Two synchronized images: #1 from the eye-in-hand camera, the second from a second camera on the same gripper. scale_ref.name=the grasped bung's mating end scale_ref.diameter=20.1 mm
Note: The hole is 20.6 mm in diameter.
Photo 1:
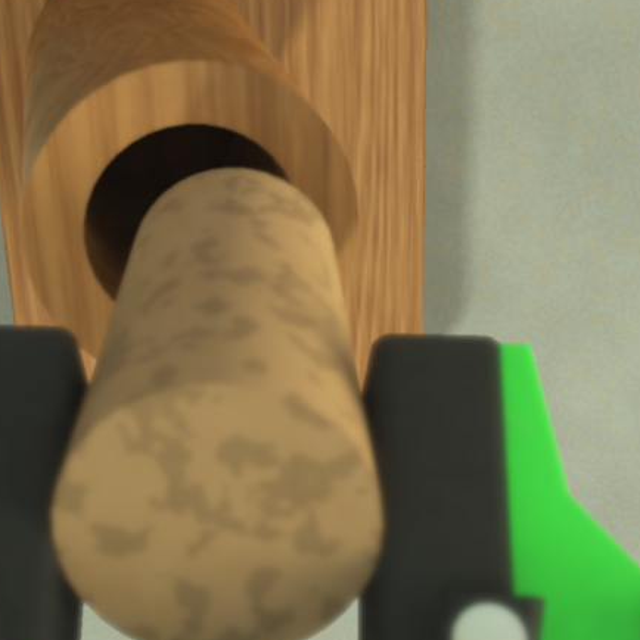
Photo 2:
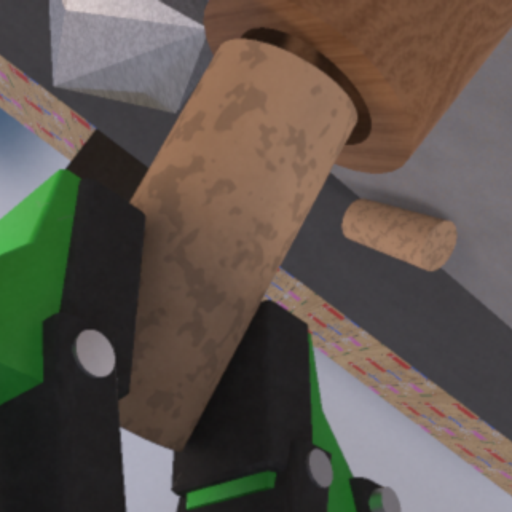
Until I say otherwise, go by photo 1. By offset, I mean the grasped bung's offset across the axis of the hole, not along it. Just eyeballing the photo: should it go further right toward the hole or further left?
It should go further left.
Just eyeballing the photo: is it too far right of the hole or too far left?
It's too far right.
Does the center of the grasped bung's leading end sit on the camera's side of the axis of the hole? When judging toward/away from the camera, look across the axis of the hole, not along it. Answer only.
no
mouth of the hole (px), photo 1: (192, 230)
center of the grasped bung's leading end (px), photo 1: (234, 265)
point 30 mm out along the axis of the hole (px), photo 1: (234, 356)
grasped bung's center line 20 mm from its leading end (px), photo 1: (228, 359)
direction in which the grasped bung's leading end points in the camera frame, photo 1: [0.01, -0.47, 0.88]
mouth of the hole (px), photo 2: (303, 89)
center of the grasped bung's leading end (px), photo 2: (285, 88)
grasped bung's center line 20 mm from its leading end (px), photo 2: (205, 233)
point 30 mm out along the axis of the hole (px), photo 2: (158, 275)
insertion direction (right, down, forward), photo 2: [0.61, -0.79, -0.02]
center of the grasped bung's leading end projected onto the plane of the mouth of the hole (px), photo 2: (300, 69)
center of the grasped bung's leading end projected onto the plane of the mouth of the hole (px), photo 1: (230, 254)
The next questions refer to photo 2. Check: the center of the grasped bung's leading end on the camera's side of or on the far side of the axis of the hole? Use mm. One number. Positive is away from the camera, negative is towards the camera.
-4.0
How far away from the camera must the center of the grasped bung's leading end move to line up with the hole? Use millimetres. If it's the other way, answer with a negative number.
4.0
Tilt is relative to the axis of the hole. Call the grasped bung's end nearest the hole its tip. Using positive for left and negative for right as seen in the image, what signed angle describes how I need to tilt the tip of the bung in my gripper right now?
-9°
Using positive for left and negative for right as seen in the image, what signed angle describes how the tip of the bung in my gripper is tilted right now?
9°
